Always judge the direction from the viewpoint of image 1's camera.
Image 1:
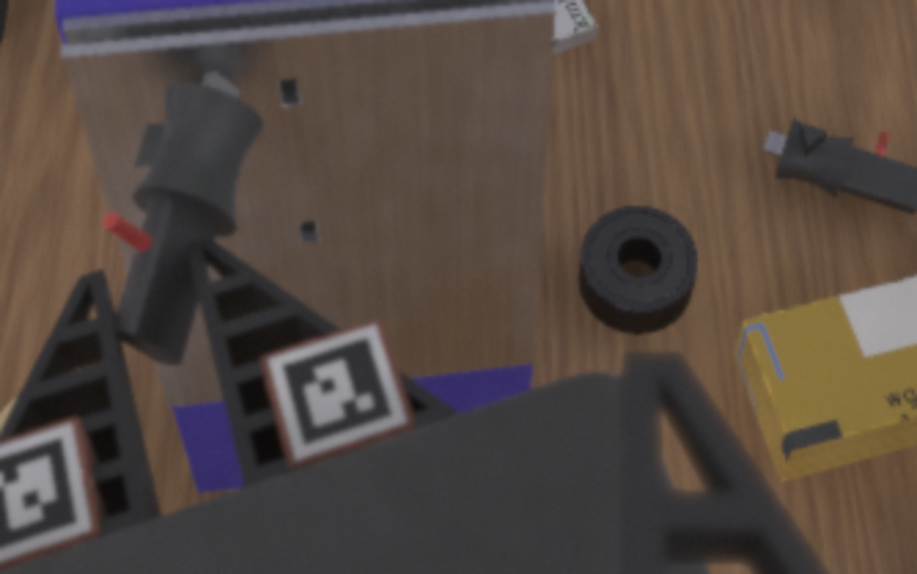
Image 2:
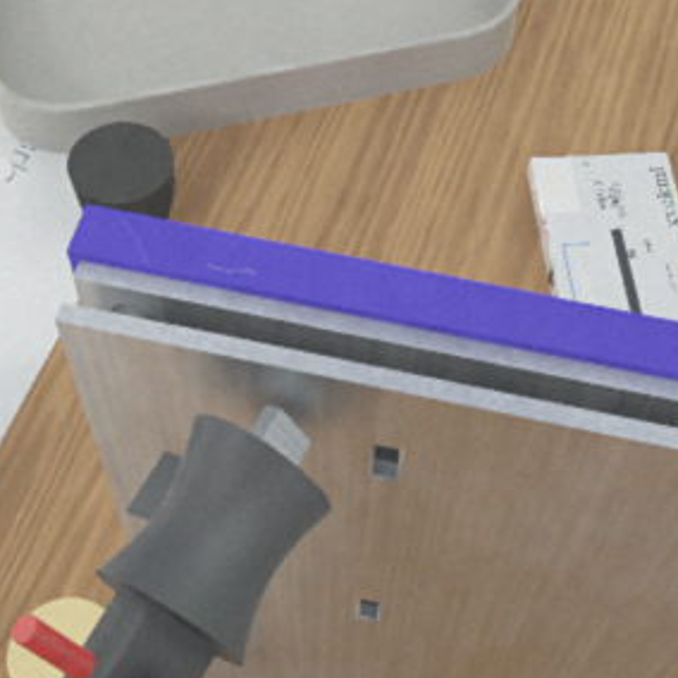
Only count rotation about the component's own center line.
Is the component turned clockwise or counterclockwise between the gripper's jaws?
counterclockwise
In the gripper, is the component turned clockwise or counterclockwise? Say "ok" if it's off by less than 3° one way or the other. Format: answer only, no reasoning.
counterclockwise
